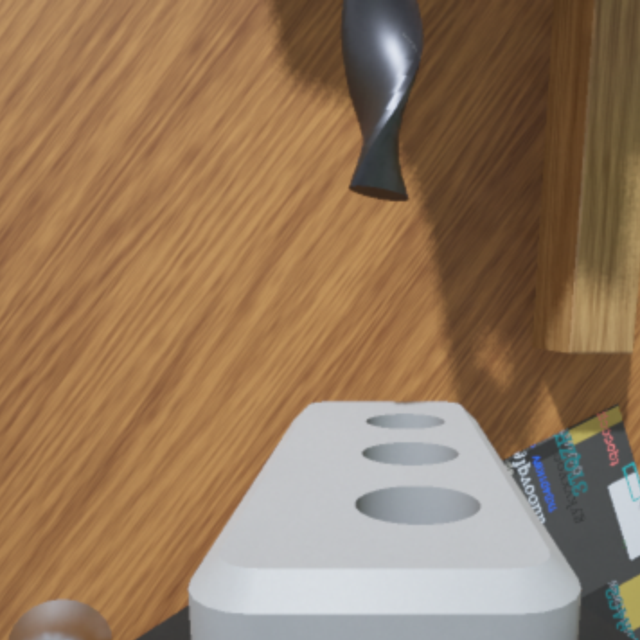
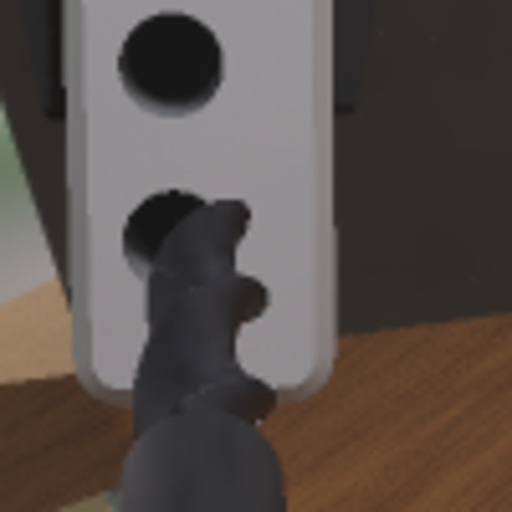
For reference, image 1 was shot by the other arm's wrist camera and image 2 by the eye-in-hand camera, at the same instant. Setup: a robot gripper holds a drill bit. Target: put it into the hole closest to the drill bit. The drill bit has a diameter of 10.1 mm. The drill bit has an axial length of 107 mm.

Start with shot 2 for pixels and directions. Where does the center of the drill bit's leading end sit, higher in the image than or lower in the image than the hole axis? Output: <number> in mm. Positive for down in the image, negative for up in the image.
-4.0
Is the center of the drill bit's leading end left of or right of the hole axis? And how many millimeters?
right, 3.4 mm
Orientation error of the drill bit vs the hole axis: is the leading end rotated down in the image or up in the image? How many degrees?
up, 7 degrees
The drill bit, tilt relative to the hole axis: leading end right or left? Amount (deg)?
right, 1 degree
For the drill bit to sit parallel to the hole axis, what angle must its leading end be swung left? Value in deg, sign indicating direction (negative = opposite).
1
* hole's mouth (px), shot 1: (405, 421)
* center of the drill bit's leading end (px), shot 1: (379, 193)
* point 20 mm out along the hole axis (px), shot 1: (406, 272)
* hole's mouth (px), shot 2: (174, 242)
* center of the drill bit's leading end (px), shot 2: (209, 243)
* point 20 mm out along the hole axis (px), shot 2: (172, 271)
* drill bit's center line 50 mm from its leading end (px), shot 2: (203, 432)
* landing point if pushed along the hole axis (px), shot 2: (206, 204)
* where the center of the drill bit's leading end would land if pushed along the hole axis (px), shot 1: (380, 426)
